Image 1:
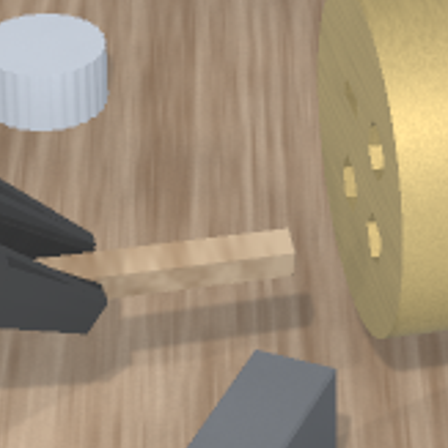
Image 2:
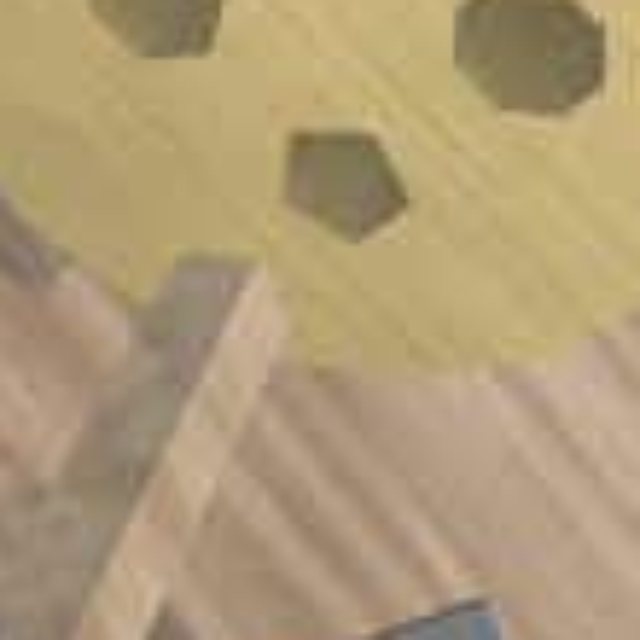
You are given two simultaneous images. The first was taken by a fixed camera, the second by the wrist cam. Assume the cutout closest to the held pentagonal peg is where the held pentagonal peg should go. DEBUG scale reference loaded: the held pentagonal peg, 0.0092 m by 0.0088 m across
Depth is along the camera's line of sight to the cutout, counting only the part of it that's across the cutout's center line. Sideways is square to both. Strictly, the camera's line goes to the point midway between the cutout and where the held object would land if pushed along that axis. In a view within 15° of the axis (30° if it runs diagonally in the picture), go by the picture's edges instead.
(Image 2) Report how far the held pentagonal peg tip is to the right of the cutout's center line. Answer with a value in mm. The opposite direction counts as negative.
-3
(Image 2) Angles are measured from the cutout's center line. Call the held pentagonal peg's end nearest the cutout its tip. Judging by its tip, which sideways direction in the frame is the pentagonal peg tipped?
Left
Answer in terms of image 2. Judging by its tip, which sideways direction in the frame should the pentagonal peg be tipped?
Right
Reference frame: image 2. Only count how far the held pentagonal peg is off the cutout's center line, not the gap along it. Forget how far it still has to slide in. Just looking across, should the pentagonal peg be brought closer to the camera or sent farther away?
closer
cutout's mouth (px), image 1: (374, 239)
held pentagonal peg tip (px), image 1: (290, 251)
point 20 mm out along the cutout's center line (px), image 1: (272, 251)
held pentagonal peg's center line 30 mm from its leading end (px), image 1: (137, 270)
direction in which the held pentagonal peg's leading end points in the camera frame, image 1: [0.96, -0.10, 0.25]
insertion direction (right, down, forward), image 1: [0.97, -0.11, 0.21]
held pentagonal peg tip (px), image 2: (226, 299)
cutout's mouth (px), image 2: (341, 183)
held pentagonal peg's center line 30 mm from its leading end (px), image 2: (73, 602)
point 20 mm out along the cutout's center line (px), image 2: (252, 345)
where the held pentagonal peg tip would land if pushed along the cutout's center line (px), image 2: (299, 174)
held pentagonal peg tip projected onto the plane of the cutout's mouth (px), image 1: (370, 241)
